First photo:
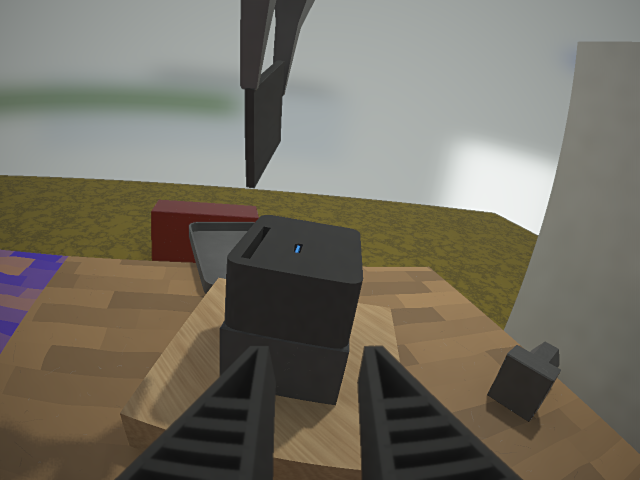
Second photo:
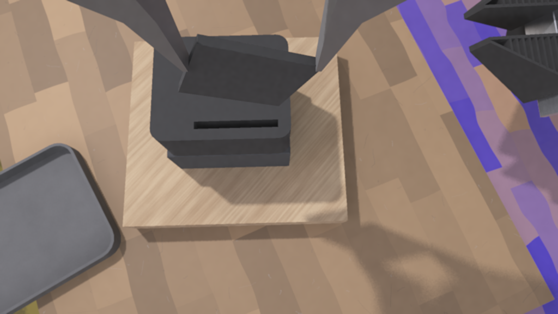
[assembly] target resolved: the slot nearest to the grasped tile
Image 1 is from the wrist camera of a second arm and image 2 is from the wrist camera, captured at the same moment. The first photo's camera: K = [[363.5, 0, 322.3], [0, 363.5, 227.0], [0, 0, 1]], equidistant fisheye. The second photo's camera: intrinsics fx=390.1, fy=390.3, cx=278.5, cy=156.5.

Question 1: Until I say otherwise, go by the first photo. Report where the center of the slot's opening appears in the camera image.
(257, 240)
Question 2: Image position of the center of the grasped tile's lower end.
(265, 162)
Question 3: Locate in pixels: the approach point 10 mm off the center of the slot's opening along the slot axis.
(259, 225)
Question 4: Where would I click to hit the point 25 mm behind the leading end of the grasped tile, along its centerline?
(265, 120)
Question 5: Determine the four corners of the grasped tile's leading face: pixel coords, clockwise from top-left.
(273, 140), (280, 141), (254, 188), (246, 187)
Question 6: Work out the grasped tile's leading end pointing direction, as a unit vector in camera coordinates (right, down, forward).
[-0.09, 0.76, 0.64]
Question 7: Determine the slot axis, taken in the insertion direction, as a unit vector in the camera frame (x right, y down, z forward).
[-0.15, 0.94, 0.31]
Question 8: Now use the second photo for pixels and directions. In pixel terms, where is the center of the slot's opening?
(236, 124)
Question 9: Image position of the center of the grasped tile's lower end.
(230, 95)
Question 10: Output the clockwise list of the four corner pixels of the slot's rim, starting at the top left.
(193, 121), (278, 119), (278, 126), (193, 129)
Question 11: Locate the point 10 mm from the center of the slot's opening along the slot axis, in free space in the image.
(234, 119)
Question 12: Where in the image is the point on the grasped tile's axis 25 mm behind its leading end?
(245, 76)
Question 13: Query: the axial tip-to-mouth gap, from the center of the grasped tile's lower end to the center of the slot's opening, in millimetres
47.5
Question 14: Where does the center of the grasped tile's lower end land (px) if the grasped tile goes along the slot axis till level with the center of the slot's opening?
(239, 124)
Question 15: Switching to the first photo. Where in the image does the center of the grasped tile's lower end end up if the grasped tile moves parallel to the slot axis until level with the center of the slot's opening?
(256, 242)
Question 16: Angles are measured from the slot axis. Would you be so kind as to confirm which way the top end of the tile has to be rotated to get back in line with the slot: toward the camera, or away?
Away
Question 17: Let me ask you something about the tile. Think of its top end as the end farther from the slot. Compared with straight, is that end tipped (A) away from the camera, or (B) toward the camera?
B
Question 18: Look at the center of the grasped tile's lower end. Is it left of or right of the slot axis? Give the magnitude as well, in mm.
0.5 mm left
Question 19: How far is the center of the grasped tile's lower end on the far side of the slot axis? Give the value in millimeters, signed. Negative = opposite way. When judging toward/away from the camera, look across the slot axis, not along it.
-2.5
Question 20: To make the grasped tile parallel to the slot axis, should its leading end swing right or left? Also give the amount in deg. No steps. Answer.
6° left
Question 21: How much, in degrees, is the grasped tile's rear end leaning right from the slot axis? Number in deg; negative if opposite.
-6
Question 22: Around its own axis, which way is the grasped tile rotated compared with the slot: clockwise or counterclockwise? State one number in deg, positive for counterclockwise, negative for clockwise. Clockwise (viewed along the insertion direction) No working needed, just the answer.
-2
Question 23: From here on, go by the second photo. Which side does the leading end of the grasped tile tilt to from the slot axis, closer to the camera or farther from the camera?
farther
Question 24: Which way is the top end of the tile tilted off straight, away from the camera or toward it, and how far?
Toward the camera, 8 degrees
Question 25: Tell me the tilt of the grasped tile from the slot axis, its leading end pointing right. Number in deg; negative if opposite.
-20
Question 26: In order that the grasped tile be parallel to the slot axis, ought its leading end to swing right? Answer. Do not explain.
yes
